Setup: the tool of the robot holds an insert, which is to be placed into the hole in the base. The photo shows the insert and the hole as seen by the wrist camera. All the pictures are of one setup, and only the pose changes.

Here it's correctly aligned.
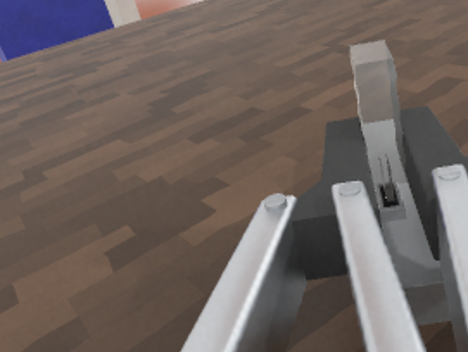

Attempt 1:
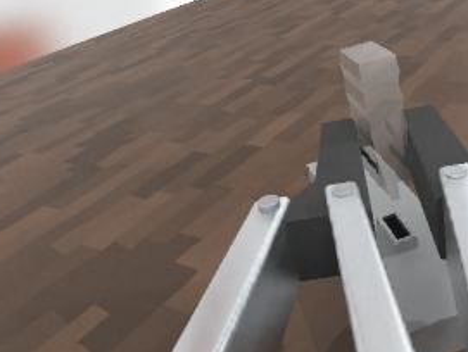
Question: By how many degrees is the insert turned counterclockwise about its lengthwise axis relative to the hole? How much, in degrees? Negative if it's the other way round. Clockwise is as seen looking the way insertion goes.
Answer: -0.3
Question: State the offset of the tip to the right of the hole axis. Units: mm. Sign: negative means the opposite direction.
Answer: -0.4
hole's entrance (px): (395, 226)
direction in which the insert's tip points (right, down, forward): [0.20, 0.86, 0.46]

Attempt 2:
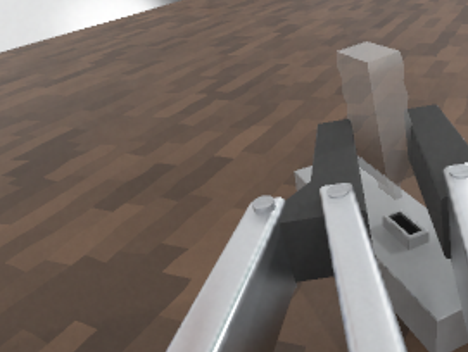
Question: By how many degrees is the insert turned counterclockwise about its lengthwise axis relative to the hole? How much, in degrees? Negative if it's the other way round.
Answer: 0.9
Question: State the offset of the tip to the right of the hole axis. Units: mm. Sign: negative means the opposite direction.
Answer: -4.1
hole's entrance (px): (404, 222)
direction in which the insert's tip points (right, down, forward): [0.19, 0.87, 0.46]

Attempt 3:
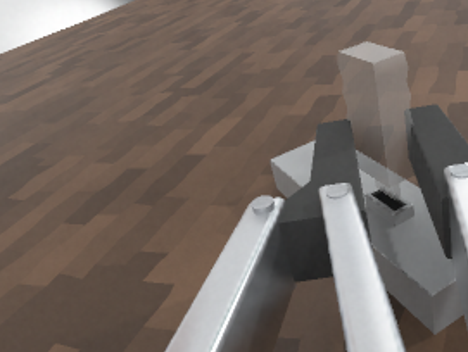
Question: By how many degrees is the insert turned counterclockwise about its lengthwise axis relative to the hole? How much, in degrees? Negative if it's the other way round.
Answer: 0.0
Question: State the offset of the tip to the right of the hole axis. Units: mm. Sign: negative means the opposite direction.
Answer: 0.2
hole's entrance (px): (388, 199)
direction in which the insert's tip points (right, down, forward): [0.16, 0.86, 0.48]

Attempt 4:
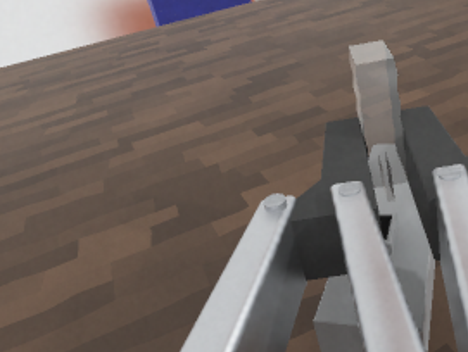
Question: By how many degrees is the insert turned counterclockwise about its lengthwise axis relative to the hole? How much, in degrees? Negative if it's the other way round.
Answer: 18.2
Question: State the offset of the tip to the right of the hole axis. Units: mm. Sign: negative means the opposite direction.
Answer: 3.0
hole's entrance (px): (382, 226)
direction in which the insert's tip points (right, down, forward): [0.16, 0.86, 0.48]

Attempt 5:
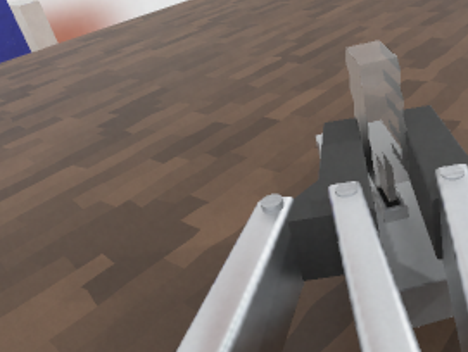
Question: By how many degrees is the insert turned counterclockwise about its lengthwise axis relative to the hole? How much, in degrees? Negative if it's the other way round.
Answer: 0.0
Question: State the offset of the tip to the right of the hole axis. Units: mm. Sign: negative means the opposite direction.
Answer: 0.1
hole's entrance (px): (388, 195)
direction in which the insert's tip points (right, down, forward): [0.16, 0.86, 0.48]

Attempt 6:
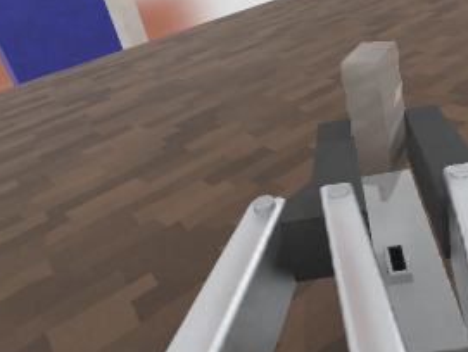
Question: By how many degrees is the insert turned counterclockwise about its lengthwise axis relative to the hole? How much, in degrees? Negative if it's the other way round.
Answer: -24.8
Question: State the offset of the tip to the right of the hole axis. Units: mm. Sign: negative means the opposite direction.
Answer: 0.0
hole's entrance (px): (397, 257)
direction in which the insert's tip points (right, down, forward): [0.17, 0.87, 0.47]
